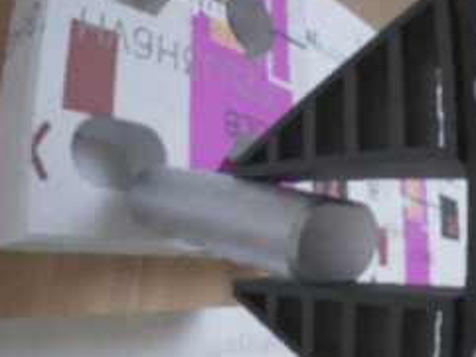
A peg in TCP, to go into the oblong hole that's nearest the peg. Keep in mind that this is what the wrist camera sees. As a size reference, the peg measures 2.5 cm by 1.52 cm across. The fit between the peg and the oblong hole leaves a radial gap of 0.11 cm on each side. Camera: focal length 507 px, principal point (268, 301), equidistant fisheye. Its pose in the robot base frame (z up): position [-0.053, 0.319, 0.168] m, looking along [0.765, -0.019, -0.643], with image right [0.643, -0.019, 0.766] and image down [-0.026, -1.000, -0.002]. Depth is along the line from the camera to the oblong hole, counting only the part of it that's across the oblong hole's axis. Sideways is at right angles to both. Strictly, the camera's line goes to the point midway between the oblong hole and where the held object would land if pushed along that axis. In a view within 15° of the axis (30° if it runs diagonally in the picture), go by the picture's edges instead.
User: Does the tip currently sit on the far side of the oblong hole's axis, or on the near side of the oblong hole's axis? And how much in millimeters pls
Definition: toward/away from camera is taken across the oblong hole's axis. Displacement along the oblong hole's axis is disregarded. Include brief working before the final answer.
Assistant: Tip at (170, 198), oblong hole at (122, 154)
Gap along the axis ≈ 4.2 mm
Pushed straight in, it lands at (159, 201)
Its miss has a component of 22.8 px to the far side
Scale that way ≈ 3.32 px/mm
Offset = 22.8 / 3.32 = 6.9 mm
So: 6.9 mm to the far side
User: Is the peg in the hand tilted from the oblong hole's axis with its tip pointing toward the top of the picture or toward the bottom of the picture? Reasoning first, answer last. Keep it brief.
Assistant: Tip at (170, 198)
50 mm back along its center line: (337, 243)
If it were straight, that would be at (355, 160)
The difference has a component of 72.2 px toward the bottom of the picture
At about 5.77 px/mm, that's 72.2 / 5.77 = 12.5 mm
Its rear end leans asin(12.5 / 50) = 14° that way, so its tip points toward the top of the picture
So: Up
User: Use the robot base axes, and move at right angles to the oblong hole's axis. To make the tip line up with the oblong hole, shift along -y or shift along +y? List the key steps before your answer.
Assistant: Move toward the bottom of the picture ≈ -13.4 mm, along [0.37, -0.93, 0.00]
Move to the far side ≈ -6.9 mm, along [0.93, 0.37, 0.00]
y: -13.4 × -0.93 + -6.9 × 0.37 = 9.9 mm
So: +y
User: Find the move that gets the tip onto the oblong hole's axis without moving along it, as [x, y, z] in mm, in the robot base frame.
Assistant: [-11.3, 9.9, 0.0]
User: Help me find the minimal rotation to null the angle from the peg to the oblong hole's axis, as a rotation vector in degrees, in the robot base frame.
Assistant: [-17, 3, 0]
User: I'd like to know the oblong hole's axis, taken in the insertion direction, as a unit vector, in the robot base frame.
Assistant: [0.00, 0.00, -1.00]
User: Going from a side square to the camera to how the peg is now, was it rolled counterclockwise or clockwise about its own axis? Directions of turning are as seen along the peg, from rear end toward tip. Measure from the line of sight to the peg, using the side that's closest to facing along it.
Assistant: Counterclockwise
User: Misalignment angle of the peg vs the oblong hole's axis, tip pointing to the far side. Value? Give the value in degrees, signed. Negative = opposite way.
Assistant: 10
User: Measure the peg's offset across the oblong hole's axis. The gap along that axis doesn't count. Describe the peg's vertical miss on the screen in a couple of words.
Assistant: Too far down
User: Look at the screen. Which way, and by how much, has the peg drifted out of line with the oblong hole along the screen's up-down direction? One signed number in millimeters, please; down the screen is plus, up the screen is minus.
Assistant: +13.4 mm
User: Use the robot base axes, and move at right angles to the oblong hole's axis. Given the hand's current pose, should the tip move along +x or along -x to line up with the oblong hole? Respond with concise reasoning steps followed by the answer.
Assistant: Move toward the bottom of the picture ≈ -13.4 mm, along [0.37, -0.93, 0.00]
Move to the far side ≈ -6.9 mm, along [0.93, 0.37, 0.00]
x: -13.4 × 0.37 + -6.9 × 0.93 = -11.4 mm
So: -x
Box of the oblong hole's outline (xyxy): [71, 115, 166, 193]
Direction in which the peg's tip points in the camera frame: [-0.70, -0.29, 0.65]
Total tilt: 17°
